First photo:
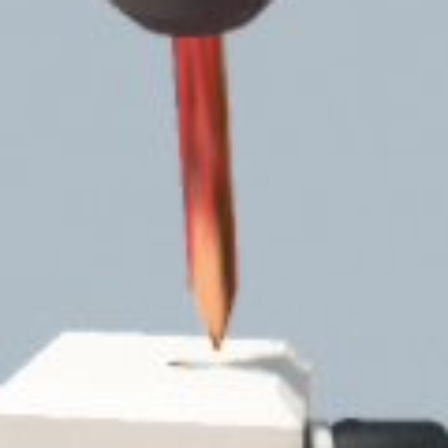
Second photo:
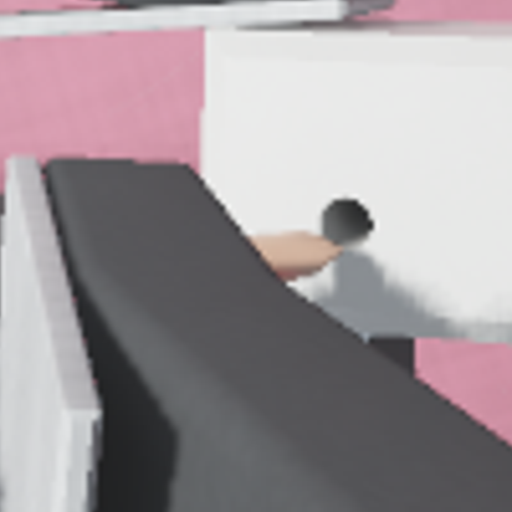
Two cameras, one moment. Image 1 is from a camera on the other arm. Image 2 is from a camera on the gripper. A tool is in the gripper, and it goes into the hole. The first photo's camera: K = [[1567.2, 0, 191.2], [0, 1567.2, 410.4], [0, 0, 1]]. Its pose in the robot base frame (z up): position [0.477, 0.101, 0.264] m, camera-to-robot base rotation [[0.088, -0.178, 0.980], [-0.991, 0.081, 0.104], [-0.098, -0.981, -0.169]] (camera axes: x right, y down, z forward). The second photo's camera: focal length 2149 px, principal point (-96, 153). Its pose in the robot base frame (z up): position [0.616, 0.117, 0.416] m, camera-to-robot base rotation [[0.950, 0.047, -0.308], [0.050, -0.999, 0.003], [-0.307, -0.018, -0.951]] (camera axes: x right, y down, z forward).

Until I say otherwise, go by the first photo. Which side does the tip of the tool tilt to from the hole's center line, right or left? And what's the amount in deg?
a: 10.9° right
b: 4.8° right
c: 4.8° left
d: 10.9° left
b
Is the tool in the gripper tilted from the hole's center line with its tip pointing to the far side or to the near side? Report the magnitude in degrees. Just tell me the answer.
far side, 22.0°
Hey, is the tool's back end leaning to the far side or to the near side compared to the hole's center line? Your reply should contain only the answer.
near side
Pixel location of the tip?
(217, 349)
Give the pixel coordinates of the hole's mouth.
(194, 364)
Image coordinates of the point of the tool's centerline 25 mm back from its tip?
(198, 41)
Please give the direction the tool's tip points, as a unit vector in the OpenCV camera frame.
[0.06, 0.83, 0.55]
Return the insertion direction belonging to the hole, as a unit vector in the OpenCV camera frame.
[-0.03, 0.98, 0.20]
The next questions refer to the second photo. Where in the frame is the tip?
(341, 249)
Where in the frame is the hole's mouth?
(345, 224)
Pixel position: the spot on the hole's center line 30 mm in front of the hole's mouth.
(280, 290)
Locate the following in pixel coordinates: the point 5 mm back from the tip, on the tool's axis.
(306, 253)
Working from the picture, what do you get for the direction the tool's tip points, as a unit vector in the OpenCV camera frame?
[0.66, -0.03, 0.75]
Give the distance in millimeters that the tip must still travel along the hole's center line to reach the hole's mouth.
1.3 mm
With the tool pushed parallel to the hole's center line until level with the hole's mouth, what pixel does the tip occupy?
(343, 247)
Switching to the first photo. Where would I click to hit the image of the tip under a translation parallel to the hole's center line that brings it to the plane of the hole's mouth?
(216, 365)
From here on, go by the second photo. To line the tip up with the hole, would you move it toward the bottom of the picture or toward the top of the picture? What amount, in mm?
up, 1.8 mm
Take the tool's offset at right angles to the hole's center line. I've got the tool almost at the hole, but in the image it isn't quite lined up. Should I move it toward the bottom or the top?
top
